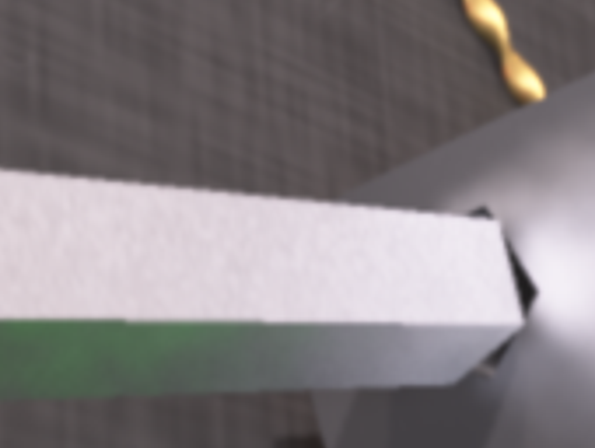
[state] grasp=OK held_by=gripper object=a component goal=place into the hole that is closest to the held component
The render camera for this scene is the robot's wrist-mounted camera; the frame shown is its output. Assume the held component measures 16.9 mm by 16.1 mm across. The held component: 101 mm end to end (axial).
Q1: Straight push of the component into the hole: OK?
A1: No. Turn the component 20 degrees counterclockwise, as seen from its rear end. Then push it straight in.

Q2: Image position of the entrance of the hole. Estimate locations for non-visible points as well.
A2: [464, 293]

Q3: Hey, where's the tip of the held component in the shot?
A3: [456, 293]

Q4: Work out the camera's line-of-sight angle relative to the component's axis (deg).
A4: 39 degrees

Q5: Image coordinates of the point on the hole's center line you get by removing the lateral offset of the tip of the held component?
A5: [456, 293]

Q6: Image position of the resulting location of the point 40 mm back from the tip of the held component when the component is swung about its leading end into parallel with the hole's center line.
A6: [120, 281]

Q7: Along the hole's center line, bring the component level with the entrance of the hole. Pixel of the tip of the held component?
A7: [464, 294]
